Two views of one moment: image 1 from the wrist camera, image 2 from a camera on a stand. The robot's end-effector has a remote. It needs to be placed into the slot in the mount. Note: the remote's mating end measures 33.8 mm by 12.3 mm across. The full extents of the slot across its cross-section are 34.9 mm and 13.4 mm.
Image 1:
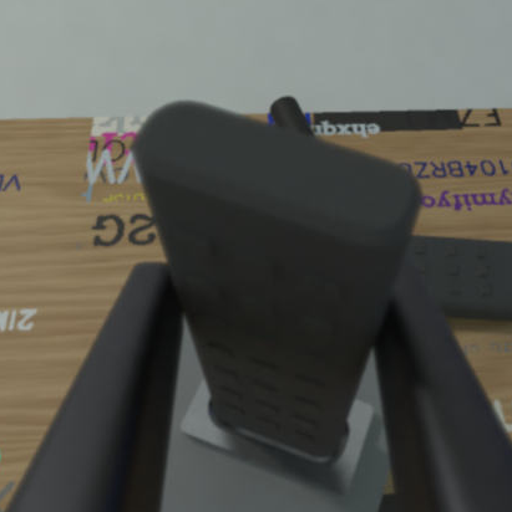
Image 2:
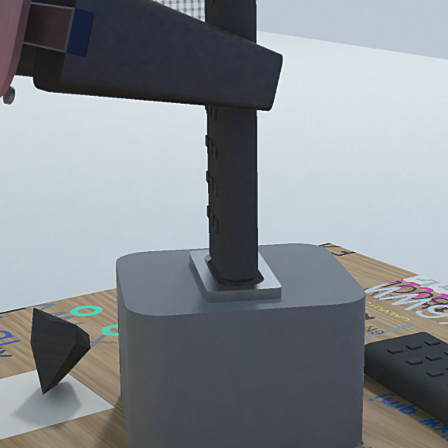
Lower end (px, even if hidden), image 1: [278, 417]
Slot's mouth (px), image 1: [278, 418]
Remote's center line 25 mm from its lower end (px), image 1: [278, 386]
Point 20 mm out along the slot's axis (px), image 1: [278, 393]
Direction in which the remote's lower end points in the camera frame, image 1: [-0.05, 0.52, 0.85]
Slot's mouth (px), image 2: [233, 268]
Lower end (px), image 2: [233, 267]
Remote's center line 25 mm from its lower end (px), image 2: [232, 194]
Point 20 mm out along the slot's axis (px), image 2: [232, 209]
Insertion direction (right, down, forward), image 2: [0.01, 0.96, 0.27]
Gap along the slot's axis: 0 mm
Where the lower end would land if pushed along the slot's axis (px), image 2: [233, 268]
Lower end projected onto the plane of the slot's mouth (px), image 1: [278, 418]
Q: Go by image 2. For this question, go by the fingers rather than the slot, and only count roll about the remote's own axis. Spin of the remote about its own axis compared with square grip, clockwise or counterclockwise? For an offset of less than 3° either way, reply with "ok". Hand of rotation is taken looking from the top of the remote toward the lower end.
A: Clockwise
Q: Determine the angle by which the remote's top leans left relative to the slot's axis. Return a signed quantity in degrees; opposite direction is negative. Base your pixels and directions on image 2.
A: 0.3
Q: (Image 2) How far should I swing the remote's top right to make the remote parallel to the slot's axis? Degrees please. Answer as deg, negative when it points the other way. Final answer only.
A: 0.3
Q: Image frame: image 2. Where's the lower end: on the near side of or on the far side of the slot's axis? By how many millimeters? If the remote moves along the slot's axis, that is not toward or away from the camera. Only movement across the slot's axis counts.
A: 0 mm
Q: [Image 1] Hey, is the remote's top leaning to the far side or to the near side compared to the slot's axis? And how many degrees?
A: 0.4° to the near side
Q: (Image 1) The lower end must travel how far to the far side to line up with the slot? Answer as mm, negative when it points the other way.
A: 0
